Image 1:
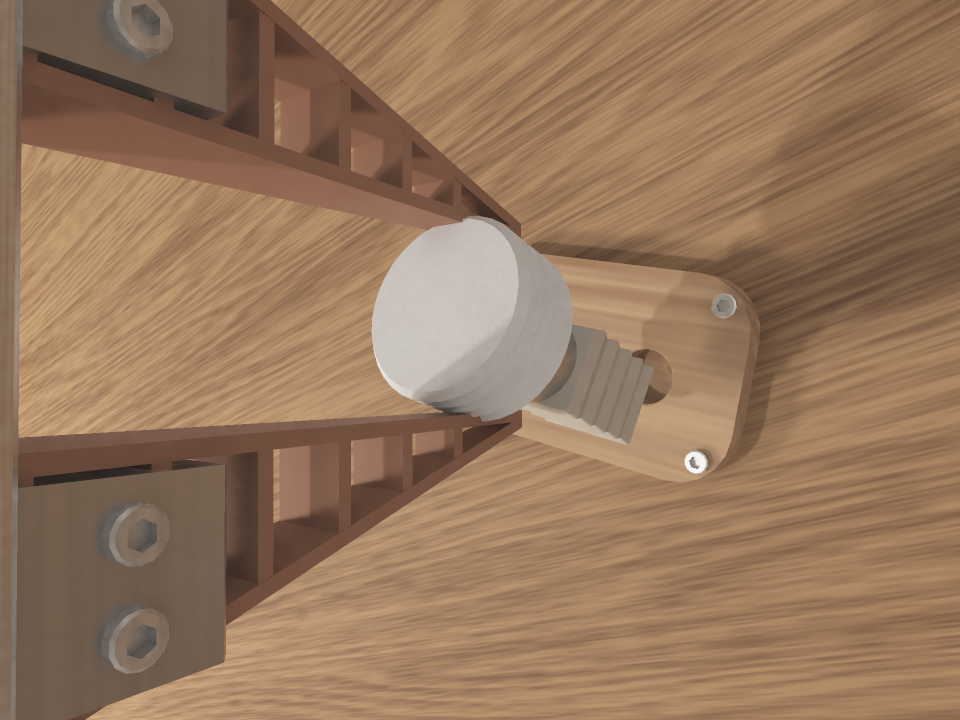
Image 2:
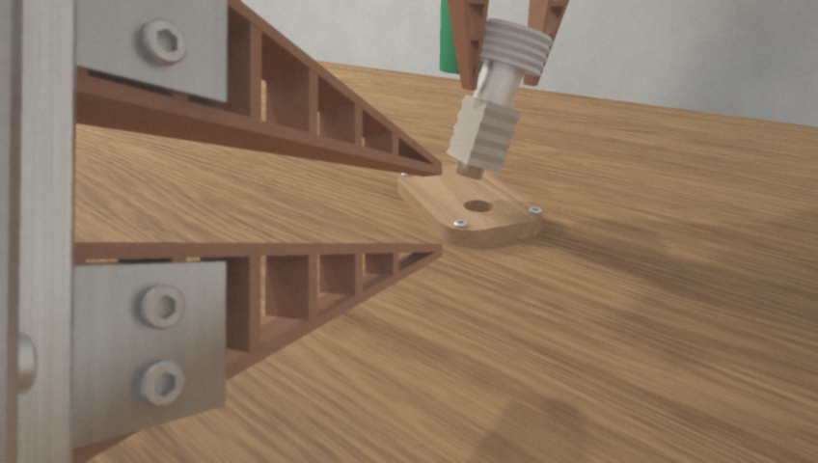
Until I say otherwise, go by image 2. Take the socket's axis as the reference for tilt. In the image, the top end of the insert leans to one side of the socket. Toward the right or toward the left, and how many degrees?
Toward the right, 15°

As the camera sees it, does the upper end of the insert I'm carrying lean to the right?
Yes

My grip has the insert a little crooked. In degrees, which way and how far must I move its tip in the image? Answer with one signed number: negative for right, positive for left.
-15°

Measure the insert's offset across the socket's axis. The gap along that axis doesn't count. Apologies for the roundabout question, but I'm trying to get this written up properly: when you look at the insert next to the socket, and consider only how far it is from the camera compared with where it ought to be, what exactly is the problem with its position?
It's too close to the camera

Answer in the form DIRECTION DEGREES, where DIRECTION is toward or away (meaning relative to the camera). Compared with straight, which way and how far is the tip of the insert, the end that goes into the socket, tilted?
toward 12

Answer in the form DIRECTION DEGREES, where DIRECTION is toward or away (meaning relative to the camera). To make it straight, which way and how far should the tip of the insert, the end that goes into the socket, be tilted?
away 12

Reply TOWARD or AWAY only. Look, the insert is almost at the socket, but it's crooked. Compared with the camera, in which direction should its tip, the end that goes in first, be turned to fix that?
AWAY

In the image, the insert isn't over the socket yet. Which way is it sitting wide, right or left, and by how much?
Left, 4.4 mm

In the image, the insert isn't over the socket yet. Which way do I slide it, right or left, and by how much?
Right, 4.4 mm

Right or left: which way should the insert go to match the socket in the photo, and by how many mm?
Right, 4.4 mm
